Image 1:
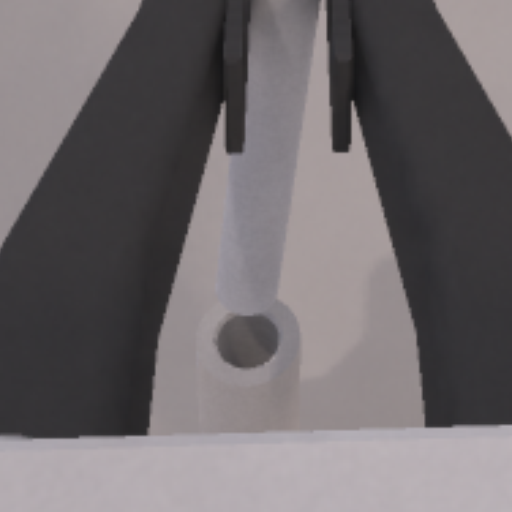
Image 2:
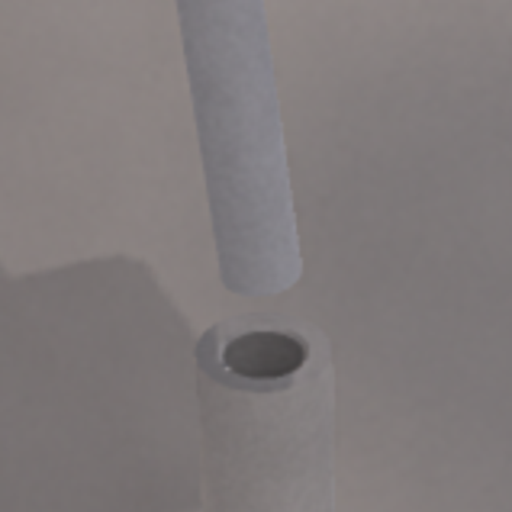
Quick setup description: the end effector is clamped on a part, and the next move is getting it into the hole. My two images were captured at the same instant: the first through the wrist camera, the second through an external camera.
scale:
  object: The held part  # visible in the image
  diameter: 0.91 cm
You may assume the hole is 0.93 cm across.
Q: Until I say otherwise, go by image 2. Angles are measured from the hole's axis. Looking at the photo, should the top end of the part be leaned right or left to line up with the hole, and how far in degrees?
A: Right, 6°

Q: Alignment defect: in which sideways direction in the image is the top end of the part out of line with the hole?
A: Left

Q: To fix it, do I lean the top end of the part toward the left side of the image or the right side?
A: Right side

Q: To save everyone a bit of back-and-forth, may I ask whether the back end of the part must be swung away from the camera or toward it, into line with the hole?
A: Away

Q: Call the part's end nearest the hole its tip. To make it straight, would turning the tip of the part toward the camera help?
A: Yes
